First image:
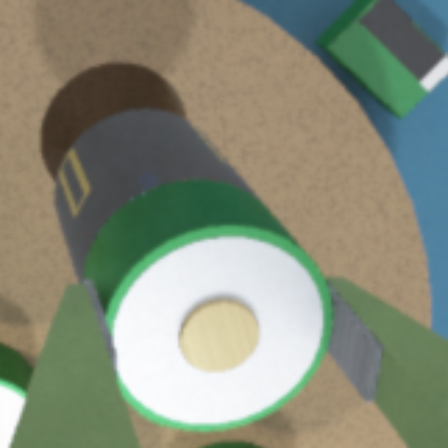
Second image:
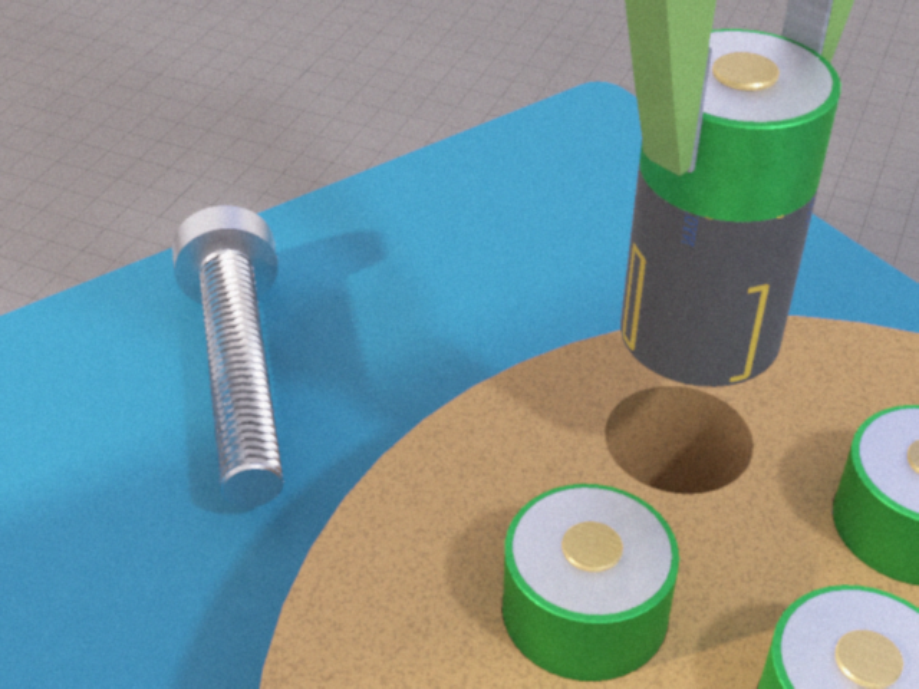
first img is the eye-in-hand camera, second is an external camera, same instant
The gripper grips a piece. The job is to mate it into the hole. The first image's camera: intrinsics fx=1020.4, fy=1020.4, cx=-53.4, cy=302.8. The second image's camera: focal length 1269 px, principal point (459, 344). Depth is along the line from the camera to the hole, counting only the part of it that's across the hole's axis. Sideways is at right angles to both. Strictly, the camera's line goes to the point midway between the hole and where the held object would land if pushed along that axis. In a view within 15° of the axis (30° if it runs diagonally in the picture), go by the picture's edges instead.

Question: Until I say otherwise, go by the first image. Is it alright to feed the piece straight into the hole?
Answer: Not yet. Shift the piece 1.2 mm right and 0.7 mm closer to the camera. Then push it straight in.
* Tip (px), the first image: (137, 191)
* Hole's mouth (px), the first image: (113, 136)
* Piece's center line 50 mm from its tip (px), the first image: (199, 301)
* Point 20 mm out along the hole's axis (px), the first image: (129, 164)
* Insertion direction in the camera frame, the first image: [-0.02, -0.43, 0.90]
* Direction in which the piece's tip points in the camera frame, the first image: [-0.02, -0.43, 0.90]
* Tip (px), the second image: (699, 332)
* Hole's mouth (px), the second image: (678, 437)
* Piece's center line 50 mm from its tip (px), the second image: (735, 127)
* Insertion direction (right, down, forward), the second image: [0.00, 0.73, 0.68]
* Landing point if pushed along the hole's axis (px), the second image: (680, 442)
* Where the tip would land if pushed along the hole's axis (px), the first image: (110, 141)
